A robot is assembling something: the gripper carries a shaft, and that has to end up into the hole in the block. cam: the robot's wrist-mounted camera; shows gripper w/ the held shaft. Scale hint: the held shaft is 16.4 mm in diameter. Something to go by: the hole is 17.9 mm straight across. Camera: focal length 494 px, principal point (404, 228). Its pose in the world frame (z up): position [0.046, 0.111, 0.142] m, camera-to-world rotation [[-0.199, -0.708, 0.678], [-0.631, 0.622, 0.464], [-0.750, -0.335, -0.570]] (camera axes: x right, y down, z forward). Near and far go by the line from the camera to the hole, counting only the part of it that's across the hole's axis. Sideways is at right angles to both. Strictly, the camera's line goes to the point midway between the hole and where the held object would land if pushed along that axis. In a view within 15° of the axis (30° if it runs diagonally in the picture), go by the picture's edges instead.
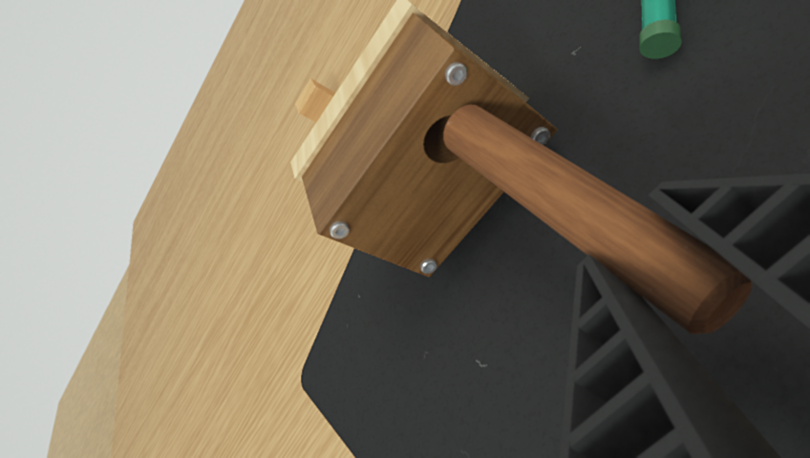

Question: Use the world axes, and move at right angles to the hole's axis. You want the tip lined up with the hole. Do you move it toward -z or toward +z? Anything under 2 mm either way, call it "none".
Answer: none
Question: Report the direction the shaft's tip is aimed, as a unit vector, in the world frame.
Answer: [0.94, 0.30, 0.14]
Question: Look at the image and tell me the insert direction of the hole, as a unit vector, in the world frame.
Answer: [0.99, 0.16, 0.00]
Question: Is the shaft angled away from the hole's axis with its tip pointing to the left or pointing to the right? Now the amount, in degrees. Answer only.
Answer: left, 10°
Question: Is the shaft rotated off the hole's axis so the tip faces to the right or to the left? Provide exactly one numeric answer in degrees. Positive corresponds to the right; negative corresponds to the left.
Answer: -10
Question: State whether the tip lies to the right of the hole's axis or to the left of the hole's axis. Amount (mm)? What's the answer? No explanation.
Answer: right, 6 mm
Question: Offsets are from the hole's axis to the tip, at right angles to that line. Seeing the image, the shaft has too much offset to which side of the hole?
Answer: The right
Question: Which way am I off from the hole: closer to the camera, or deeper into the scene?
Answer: Closer to the camera.
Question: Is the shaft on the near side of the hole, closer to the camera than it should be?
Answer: Yes
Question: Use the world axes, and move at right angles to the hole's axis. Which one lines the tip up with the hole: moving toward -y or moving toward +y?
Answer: +y
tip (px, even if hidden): (461, 127)
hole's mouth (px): (448, 139)
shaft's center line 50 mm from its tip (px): (572, 202)
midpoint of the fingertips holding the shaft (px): (639, 241)
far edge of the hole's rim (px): (462, 155)
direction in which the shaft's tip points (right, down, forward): [-0.48, -0.53, 0.70]
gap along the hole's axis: 3 mm
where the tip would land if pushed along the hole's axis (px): (458, 123)
